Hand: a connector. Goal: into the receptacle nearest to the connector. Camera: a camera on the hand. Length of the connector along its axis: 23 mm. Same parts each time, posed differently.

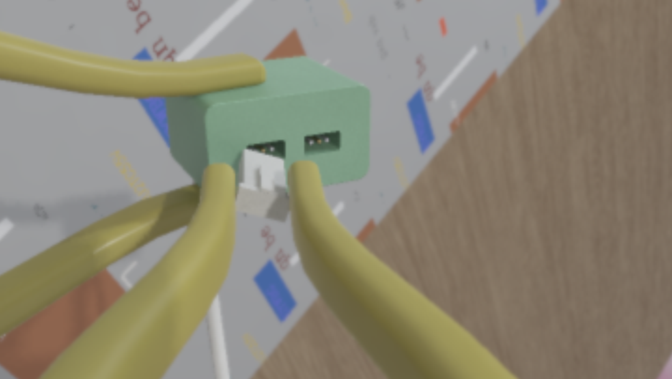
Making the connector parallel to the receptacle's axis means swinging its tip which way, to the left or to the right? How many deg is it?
21.1° left
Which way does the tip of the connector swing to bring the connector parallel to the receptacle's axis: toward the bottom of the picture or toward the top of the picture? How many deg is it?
0.2° down
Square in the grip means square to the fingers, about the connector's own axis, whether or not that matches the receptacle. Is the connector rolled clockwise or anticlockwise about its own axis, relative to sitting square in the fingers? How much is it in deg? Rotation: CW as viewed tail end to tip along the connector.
18.2° clockwise
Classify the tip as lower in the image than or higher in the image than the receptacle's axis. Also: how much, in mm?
0.7 mm lower
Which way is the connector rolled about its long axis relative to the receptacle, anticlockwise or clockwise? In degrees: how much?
18.2° clockwise
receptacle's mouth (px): [266, 152]
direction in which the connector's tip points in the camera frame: [-0.11, -0.45, 0.89]

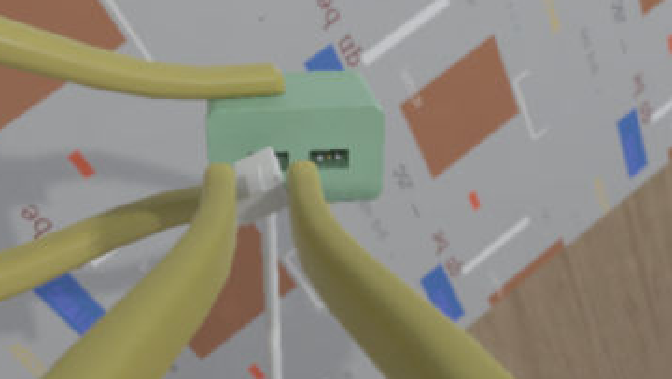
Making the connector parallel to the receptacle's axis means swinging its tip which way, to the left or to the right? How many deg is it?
1.6° right
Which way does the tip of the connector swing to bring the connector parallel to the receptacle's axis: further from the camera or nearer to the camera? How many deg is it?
0.2° further
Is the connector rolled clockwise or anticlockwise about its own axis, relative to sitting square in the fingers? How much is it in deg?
22.8° anticlockwise
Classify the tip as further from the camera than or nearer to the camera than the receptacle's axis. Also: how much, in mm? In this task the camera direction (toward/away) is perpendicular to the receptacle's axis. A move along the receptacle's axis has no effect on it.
2.8 mm nearer
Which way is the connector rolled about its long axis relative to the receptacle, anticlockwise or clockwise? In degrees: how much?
22.8° anticlockwise
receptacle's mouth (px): [268, 162]
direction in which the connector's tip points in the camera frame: [-0.16, -0.45, 0.88]

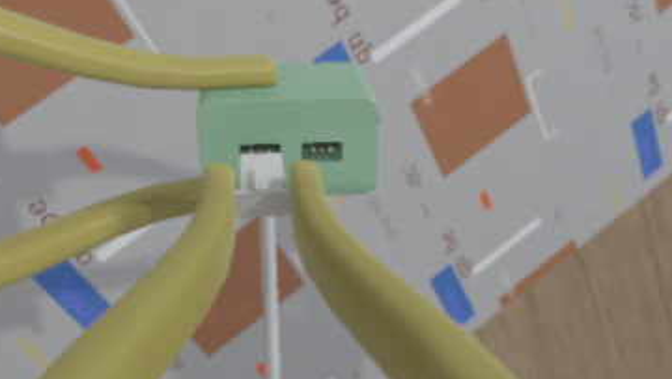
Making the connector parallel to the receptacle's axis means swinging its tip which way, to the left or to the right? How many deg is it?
0.0°
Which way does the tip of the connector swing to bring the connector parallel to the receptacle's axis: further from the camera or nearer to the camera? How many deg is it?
0.0°
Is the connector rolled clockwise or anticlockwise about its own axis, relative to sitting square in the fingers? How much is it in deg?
0.0°
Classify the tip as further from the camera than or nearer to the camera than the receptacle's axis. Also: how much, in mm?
0.0 mm
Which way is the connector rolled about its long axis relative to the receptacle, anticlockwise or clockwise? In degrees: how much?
0.0°
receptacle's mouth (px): [260, 154]
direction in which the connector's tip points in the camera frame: [-0.11, -0.45, 0.89]

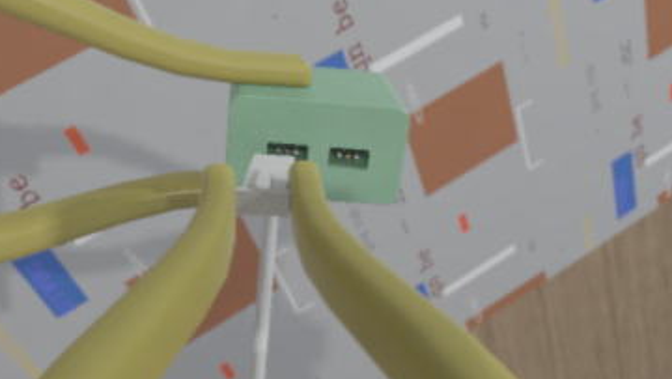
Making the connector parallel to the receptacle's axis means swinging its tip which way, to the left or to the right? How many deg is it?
7.2° left
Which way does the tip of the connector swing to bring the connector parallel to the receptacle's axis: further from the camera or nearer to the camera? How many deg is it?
2.0° nearer
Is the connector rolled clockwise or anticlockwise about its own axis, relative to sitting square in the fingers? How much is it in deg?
3.4° clockwise
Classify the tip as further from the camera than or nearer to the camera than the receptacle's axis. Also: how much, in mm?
0.6 mm further
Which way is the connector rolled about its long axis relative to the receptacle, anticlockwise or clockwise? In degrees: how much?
3.3° anticlockwise
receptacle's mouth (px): [287, 153]
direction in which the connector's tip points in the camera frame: [0.02, -0.43, 0.90]

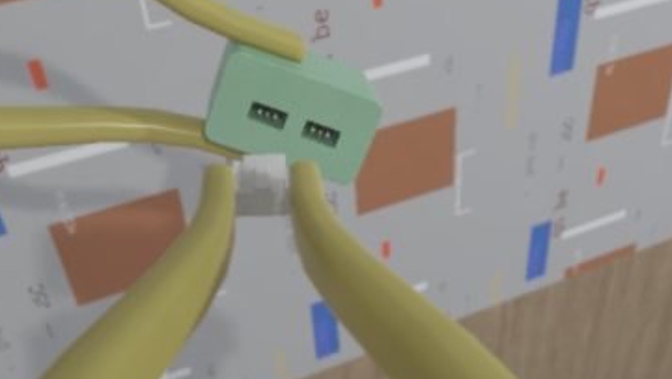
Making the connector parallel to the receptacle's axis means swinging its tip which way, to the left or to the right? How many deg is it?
1.5° left
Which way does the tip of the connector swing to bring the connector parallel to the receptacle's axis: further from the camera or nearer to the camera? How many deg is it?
0.6° nearer
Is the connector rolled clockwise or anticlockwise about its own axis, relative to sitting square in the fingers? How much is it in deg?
0.0°
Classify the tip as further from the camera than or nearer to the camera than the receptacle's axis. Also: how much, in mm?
3.2 mm further
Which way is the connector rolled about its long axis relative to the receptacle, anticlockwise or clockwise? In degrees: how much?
21.4° anticlockwise
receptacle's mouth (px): [267, 116]
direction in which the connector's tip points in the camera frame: [-0.08, -0.44, 0.89]

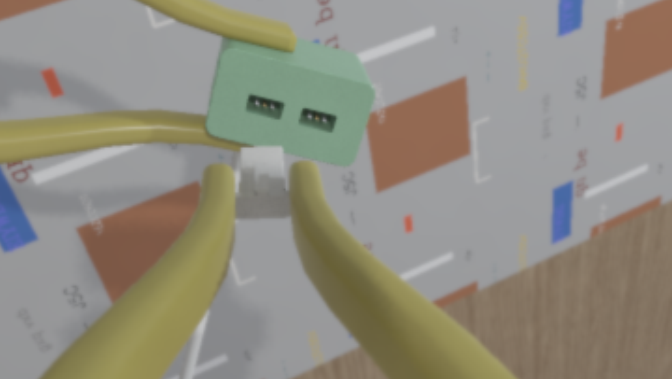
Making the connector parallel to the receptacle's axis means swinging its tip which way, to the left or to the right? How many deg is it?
0.5° left
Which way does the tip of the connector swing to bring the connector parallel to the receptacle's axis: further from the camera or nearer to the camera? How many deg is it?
5.0° further
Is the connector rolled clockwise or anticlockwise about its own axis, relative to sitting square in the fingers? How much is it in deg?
0.0°
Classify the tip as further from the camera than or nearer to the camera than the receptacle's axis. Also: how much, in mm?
0.4 mm further
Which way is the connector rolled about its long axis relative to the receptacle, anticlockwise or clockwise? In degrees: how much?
16.0° anticlockwise
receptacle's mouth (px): [264, 107]
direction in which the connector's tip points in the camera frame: [-0.10, -0.54, 0.84]

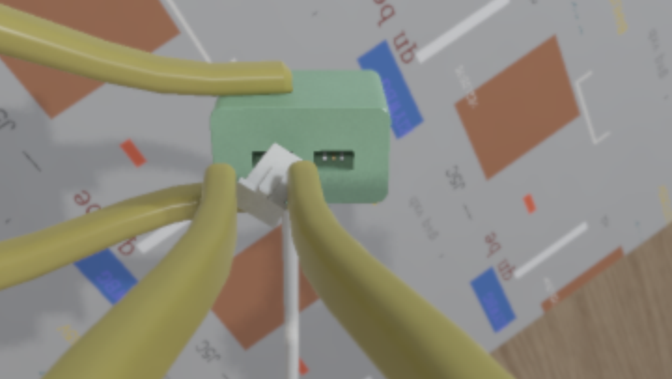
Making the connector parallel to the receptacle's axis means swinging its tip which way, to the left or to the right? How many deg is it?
13.4° left
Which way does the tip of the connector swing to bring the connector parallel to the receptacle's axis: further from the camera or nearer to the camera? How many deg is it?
3.4° further
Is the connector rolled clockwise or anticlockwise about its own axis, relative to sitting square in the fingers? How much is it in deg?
28.8° clockwise
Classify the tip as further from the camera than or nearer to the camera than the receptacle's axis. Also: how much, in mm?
3.1 mm nearer
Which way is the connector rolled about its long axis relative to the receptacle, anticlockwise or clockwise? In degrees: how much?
29.1° clockwise
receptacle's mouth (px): [272, 161]
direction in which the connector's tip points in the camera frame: [0.20, -0.47, 0.86]

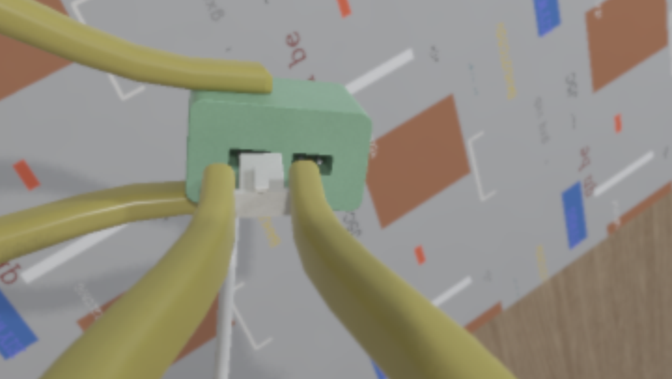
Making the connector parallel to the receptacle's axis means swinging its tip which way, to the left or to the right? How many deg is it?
4.1° left
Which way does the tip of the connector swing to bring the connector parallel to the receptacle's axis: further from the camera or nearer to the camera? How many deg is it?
2.5° further
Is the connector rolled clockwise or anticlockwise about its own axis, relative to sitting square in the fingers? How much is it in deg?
0.0°
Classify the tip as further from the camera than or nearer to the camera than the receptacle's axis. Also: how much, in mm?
0.6 mm further
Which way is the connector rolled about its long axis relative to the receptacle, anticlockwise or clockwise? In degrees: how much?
7.3° anticlockwise
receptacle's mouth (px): [249, 160]
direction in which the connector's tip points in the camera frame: [-0.11, -0.45, 0.89]
